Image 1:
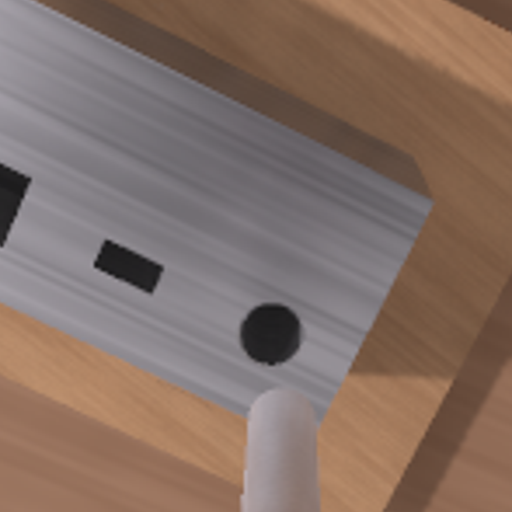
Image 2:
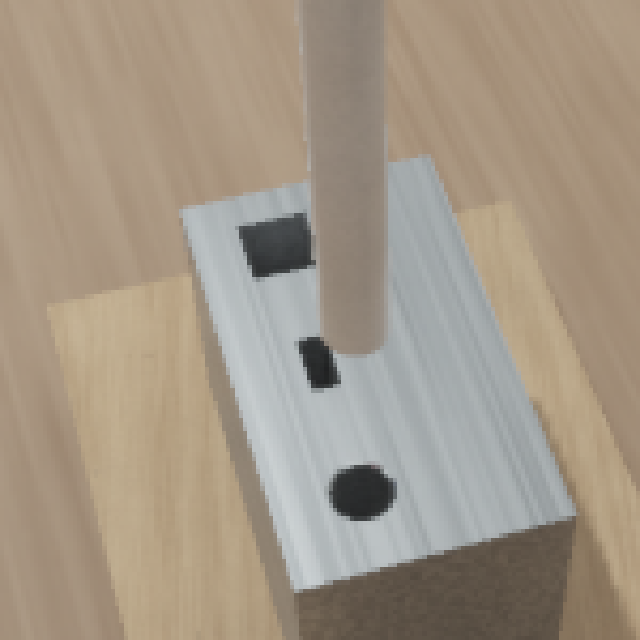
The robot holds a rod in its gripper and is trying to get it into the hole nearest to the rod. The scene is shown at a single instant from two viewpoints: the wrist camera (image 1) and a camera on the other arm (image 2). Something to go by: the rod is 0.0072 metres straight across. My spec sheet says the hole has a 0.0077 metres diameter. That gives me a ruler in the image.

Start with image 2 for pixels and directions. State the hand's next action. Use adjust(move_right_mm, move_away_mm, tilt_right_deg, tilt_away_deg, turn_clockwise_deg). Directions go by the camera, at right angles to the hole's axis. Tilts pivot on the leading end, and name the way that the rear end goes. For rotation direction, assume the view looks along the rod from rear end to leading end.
adjust(-0.1, 1.8, 0, 0, 0)
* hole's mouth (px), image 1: [271, 335]
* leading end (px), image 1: [282, 420]
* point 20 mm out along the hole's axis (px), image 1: [270, 375]
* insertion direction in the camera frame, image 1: [0.02, -0.40, 0.92]
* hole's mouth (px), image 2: [361, 491]
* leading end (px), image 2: [355, 328]
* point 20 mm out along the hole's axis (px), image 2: [357, 396]
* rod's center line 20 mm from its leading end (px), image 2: [349, 200]
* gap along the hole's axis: 35.0 mm
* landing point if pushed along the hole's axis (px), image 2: [363, 503]
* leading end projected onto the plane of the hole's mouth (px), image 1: [282, 343]

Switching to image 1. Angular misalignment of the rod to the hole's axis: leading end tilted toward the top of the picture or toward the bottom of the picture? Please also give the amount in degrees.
0 deg
